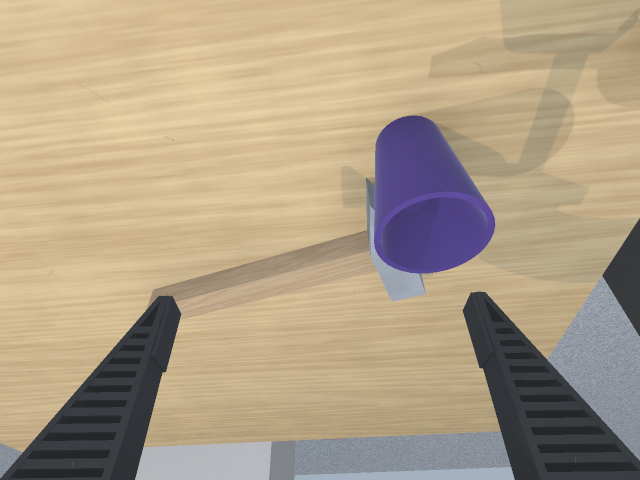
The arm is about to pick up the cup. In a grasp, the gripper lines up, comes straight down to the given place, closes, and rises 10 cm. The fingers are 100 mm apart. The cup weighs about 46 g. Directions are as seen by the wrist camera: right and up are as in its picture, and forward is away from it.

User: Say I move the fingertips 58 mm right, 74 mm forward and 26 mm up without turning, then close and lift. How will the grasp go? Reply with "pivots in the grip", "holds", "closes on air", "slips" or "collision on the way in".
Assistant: holds

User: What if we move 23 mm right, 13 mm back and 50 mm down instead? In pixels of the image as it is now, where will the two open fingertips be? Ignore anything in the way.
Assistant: [237, 470] and [555, 466]

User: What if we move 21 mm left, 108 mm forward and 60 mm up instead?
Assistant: [206, 178] and [368, 176]

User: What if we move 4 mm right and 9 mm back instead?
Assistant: [178, 309] and [487, 305]

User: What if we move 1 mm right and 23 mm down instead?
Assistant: [179, 370] and [468, 367]

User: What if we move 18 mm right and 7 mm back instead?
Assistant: [224, 308] and [528, 304]

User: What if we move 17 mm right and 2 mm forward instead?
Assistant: [227, 303] and [511, 300]

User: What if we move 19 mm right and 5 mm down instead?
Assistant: [232, 318] and [521, 314]
